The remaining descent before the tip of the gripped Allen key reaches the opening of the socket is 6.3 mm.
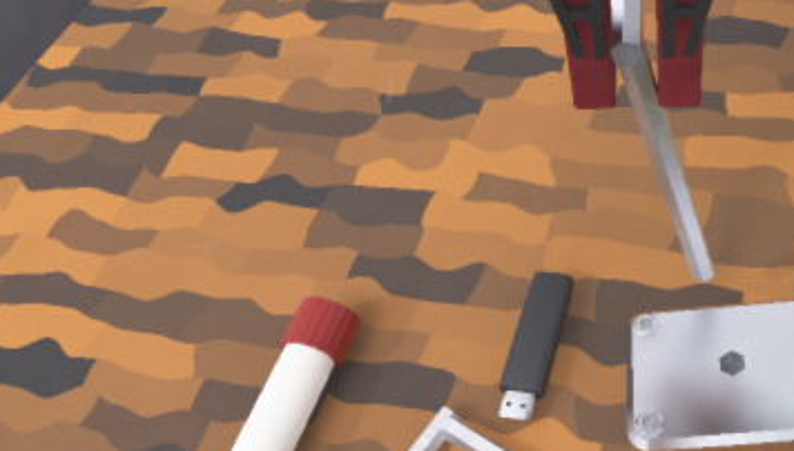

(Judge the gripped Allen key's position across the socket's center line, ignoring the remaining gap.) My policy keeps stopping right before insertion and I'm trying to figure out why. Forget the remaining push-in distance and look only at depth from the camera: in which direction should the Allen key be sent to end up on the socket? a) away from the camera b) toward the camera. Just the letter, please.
b

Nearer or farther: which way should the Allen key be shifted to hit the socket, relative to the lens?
Nearer

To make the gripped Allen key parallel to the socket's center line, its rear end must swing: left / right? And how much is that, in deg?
6° right

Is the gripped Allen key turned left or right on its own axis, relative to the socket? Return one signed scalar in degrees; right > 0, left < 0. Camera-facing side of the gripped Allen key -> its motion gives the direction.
-2

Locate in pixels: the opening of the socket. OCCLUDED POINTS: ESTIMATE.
(732, 363)

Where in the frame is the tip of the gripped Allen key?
(703, 272)

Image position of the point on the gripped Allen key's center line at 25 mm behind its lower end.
(684, 215)

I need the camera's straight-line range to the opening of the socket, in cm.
19.6 cm

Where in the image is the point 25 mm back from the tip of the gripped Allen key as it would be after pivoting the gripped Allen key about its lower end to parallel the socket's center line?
(696, 213)

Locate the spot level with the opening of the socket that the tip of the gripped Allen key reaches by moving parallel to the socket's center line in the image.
(705, 285)
